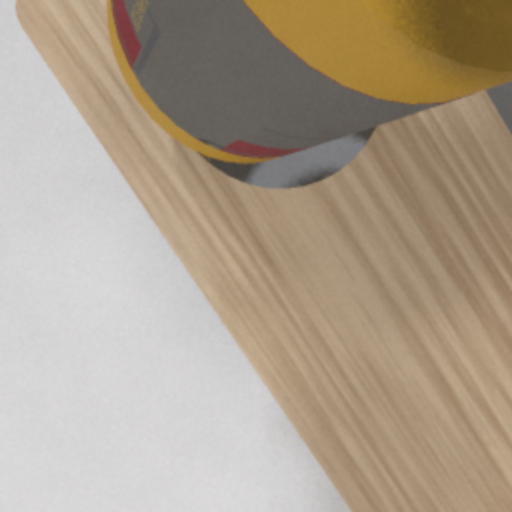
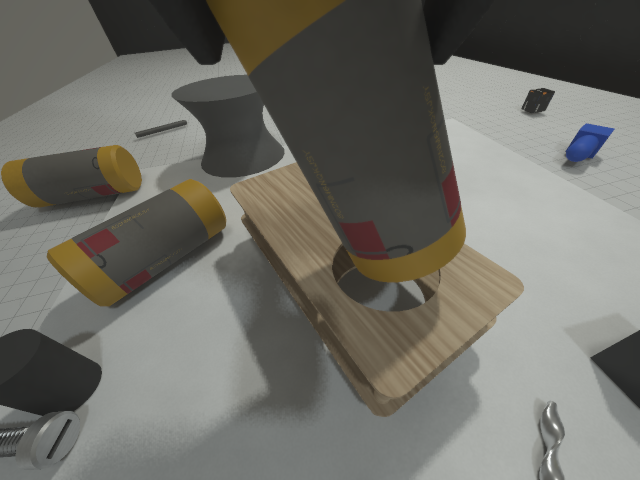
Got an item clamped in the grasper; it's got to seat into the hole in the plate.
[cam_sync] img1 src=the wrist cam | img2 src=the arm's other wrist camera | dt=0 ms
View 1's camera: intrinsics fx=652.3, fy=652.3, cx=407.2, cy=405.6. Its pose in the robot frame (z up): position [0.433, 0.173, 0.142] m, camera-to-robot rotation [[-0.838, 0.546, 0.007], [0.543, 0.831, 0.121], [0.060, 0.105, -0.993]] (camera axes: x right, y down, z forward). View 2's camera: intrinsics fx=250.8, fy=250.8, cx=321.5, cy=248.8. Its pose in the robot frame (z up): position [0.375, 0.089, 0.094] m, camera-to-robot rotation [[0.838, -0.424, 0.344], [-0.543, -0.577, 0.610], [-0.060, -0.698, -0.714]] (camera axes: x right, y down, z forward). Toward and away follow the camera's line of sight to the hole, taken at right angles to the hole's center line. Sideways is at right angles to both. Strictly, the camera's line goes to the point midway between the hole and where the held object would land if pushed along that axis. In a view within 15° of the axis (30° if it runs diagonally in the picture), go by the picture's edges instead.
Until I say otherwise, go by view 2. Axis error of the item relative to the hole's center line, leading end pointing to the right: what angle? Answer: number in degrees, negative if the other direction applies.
25
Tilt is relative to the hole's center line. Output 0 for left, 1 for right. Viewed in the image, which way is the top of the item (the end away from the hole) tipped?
0
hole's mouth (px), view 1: [276, 75]
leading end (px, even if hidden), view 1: [231, 43]
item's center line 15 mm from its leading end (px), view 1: [256, 15]
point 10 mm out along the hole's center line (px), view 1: [267, 49]
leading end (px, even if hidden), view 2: [405, 244]
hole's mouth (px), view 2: [384, 264]
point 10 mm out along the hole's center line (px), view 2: [388, 244]
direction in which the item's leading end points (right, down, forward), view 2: [0.45, 0.72, 0.53]
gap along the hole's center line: 10.3 mm
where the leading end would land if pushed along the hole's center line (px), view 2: [400, 265]
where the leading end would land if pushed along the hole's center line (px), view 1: [244, 70]
